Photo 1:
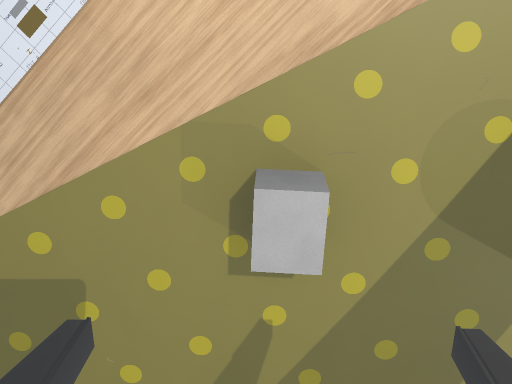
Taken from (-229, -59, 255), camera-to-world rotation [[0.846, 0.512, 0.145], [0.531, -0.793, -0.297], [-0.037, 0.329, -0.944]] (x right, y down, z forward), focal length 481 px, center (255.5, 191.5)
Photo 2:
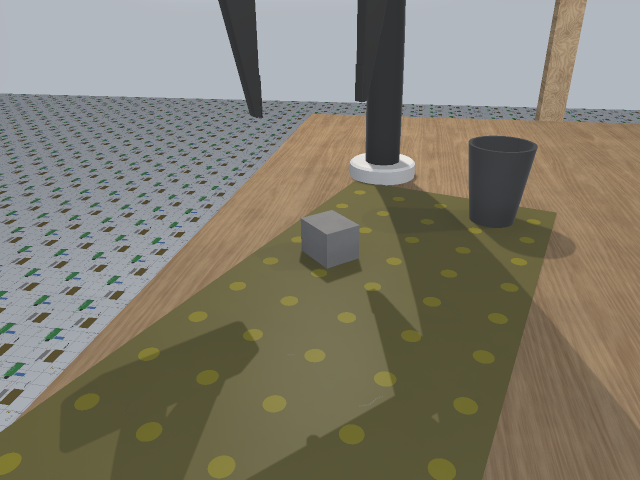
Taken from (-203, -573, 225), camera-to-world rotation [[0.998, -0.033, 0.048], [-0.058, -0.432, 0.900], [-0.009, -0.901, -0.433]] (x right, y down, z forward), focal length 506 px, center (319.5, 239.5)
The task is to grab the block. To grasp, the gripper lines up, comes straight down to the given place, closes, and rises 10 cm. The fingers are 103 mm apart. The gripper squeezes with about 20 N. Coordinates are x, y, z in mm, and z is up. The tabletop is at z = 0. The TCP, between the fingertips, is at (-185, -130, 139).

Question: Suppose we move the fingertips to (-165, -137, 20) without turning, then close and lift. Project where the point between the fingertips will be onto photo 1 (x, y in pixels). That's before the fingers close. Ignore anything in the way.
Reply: (297, 225)

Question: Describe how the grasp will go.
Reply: It's held firmly, and lifts cleanly.
